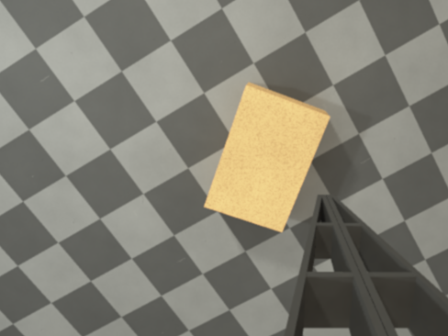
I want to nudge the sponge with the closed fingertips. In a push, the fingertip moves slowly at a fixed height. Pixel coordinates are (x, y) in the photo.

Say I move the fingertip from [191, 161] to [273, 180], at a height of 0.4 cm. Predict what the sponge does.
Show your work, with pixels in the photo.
In the photo, it goes mostly right.
The center of mass is at [265, 157].
The push's line passes below the center of mass.
Pushing right, below the center of mass, turns it counterclockwise.
Answer: It slides, and turns counterclockwise by about 40° (seen from above).
